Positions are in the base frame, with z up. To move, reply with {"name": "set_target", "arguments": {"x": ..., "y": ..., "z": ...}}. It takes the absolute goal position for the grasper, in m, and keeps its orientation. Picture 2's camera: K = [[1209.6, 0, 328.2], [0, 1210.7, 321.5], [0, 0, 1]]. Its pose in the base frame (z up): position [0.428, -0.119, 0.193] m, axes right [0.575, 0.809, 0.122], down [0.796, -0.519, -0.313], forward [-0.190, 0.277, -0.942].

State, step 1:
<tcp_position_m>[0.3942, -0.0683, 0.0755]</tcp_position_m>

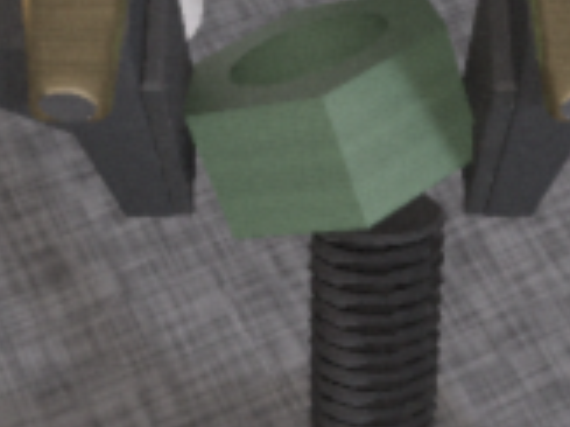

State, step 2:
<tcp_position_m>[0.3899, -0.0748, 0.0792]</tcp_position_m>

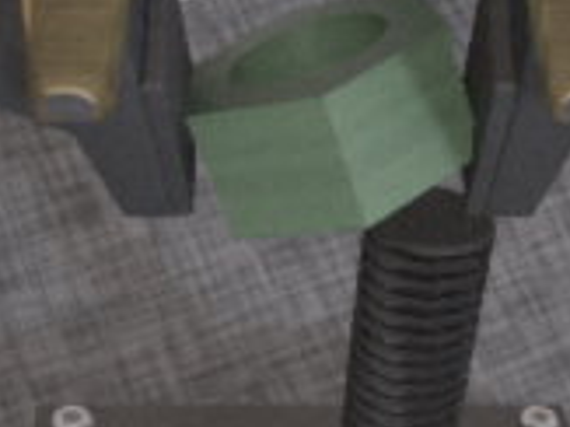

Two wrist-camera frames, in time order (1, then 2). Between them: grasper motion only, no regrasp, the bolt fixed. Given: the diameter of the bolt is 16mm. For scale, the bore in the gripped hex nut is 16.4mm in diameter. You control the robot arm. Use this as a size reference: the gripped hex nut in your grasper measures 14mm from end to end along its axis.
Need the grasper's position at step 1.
[0.3942, -0.0683, 0.0755]

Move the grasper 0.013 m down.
{"name": "set_target", "arguments": {"x": 0.3899, "y": -0.0748, "z": 0.0662}}
